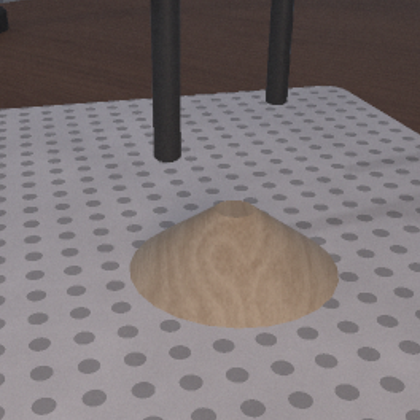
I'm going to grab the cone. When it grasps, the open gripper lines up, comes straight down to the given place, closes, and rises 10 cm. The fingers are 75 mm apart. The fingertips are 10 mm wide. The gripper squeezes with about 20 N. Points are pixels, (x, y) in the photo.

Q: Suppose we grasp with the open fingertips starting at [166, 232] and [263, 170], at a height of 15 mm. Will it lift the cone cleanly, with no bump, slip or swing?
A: No.
